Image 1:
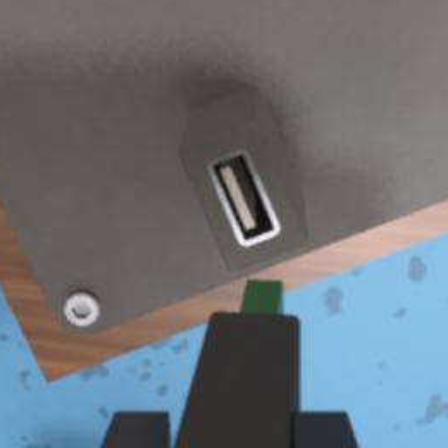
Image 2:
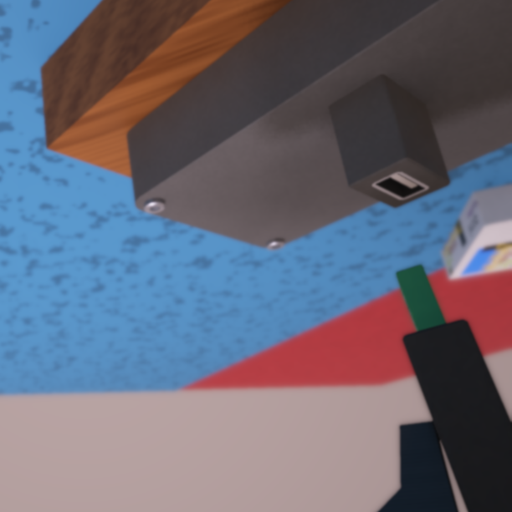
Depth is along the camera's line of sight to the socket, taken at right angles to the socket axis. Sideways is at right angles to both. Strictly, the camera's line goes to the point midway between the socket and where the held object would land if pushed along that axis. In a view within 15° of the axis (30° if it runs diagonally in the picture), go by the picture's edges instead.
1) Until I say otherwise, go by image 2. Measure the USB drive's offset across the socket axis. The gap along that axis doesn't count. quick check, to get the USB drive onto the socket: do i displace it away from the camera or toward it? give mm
away from the camera, 8.3 mm
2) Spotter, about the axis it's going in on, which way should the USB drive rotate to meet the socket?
Counterclockwise
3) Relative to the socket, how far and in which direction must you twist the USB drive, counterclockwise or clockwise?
Twist it 22° counterclockwise.
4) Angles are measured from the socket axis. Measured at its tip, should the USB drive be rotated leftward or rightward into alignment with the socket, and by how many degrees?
Rightward, 5°
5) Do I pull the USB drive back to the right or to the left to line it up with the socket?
right
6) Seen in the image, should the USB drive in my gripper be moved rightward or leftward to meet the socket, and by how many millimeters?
Rightward, 2.7 mm
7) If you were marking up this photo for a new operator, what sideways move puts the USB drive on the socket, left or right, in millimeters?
Right, 2.7 mm
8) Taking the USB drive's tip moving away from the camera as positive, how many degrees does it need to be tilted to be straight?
-2°
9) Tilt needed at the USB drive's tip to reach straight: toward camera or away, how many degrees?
Toward, 2°
